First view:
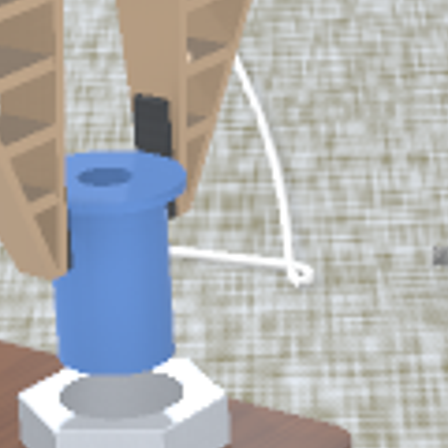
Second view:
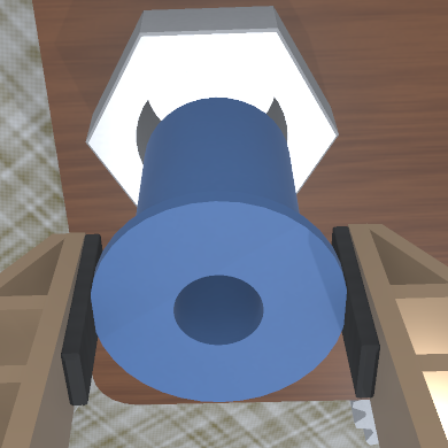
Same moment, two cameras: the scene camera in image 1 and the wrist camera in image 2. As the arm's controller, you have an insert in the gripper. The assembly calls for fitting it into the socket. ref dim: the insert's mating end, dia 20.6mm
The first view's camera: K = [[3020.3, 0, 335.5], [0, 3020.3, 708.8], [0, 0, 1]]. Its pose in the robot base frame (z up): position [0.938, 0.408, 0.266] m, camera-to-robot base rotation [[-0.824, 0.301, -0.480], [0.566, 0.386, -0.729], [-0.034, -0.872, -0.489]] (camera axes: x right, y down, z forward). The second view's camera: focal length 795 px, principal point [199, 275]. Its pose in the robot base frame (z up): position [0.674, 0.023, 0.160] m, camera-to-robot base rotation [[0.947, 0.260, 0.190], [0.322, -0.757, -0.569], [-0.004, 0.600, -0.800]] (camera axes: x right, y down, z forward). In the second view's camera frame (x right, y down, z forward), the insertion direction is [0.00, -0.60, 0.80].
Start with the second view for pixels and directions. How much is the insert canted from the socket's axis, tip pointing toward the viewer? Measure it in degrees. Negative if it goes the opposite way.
0
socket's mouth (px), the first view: [122, 393]
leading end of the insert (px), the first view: [116, 353]
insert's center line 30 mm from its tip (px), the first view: [106, 191]
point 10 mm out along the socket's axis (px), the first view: [118, 341]
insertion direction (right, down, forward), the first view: [0.03, 0.87, 0.49]
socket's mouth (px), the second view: [211, 139]
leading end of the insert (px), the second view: [217, 165]
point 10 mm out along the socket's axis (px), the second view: [212, 172]
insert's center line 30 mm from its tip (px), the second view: [218, 296]
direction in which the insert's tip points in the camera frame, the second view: [0.01, -0.60, 0.80]
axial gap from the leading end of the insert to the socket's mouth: 8.0 mm
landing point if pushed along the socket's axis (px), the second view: [216, 139]
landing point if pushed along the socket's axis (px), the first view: [119, 394]
